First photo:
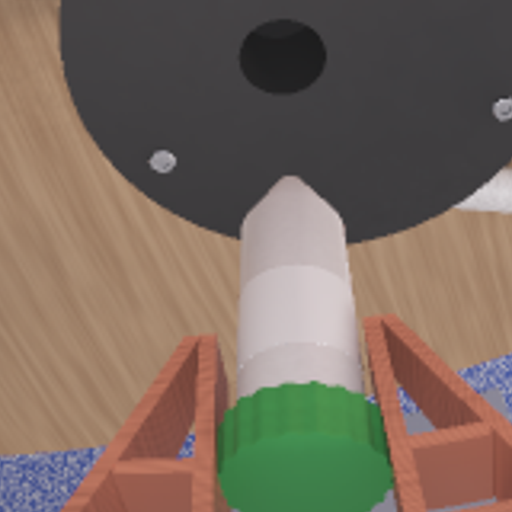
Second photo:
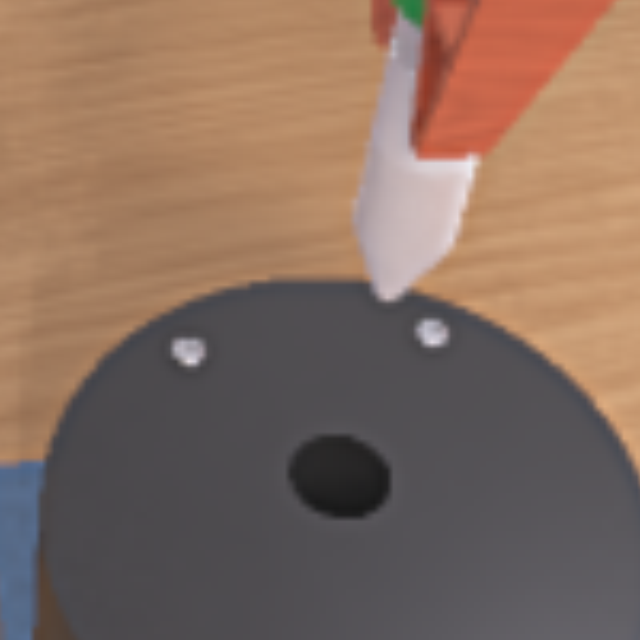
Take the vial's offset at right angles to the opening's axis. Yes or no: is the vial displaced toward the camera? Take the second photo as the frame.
No
